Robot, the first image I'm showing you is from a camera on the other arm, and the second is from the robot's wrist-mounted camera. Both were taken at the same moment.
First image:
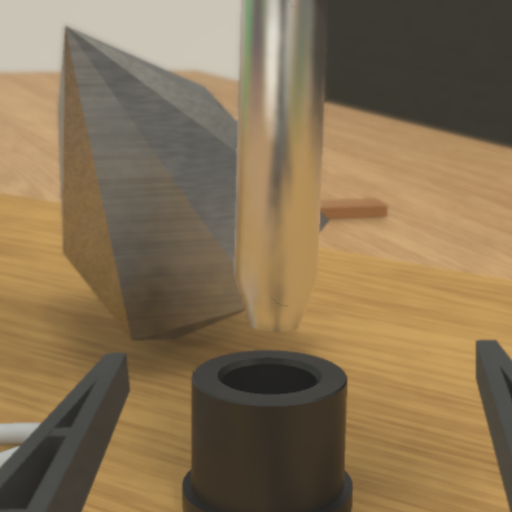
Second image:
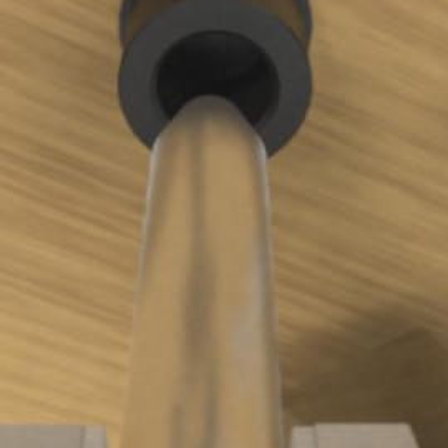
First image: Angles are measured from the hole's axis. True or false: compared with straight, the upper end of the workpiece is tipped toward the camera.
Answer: False
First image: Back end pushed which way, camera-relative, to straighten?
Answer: Toward the camera.
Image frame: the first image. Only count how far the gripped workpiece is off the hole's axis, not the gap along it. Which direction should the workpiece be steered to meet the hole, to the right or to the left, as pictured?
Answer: It should be steered to the left.
